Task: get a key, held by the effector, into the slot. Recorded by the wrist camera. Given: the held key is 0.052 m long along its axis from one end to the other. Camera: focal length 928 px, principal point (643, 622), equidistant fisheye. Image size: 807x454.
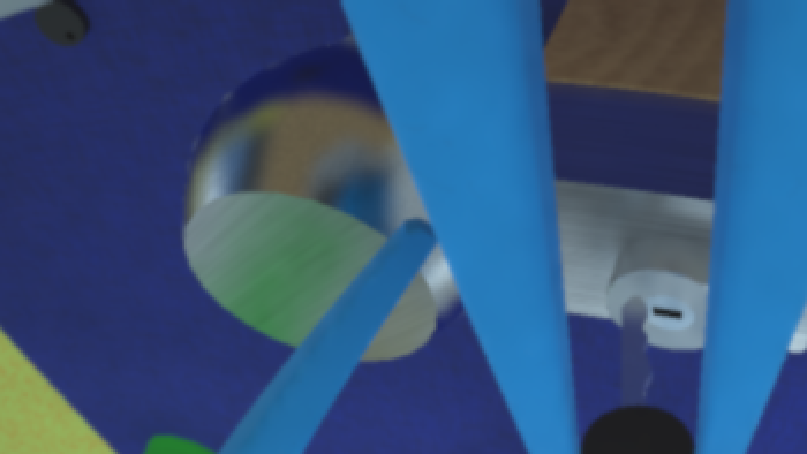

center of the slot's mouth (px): (667, 312)
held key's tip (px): (636, 300)
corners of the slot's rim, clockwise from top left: (652, 306), (682, 311), (682, 319), (652, 314)
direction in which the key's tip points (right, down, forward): [-0.01, -0.93, 0.38]
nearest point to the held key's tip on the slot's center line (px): (664, 326)
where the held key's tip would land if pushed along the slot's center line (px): (639, 287)
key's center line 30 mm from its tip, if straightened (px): (604, 413)

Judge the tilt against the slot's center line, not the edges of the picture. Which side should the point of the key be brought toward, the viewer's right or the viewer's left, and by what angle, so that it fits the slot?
The viewer's right, 12°

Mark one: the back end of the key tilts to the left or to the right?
right

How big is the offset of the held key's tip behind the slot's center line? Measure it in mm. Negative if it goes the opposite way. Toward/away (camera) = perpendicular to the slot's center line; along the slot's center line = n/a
-6.7

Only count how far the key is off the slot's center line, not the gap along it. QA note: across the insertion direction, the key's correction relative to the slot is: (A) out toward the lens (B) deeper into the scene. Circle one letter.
B

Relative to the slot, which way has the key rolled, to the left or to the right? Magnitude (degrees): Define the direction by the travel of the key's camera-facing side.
Hard to tell from this view: somewhere between 13° left and 20° right. A closer look or another angle would help.

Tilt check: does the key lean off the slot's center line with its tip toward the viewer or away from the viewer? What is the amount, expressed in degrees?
away, 6°

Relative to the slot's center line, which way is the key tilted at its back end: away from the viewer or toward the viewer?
toward
